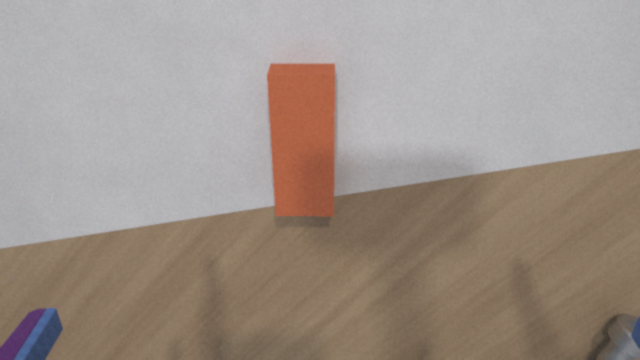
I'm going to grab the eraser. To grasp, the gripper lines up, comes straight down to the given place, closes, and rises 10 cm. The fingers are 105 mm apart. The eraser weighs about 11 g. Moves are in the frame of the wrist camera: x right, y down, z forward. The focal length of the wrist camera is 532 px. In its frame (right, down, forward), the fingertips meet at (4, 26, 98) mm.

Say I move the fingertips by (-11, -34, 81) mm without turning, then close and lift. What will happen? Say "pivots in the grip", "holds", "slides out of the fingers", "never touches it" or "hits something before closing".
never touches it

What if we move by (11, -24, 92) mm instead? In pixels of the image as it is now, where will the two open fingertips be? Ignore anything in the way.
(216, 183) and (511, 185)

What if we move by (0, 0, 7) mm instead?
(77, 308) and (612, 314)

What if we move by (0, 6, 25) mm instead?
(113, 313) and (568, 318)

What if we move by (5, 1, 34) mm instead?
(146, 285) and (572, 290)
